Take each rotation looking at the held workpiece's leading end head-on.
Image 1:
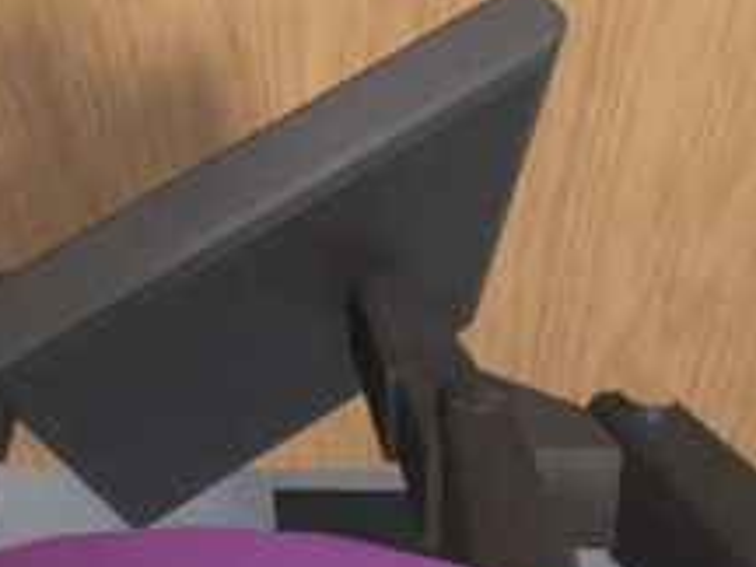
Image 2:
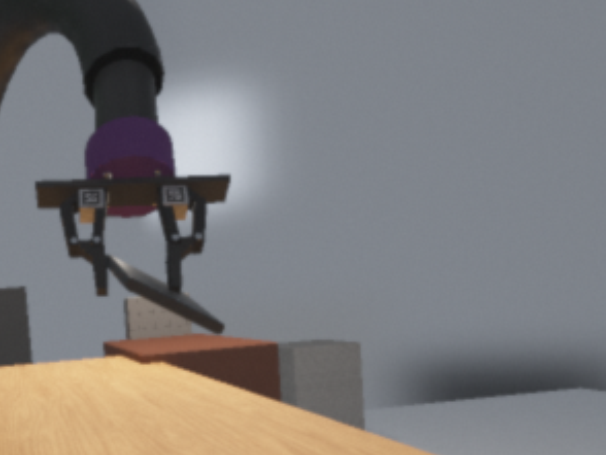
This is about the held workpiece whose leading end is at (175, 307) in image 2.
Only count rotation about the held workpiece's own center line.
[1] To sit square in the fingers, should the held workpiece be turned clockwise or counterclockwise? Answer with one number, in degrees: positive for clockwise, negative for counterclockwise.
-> -29
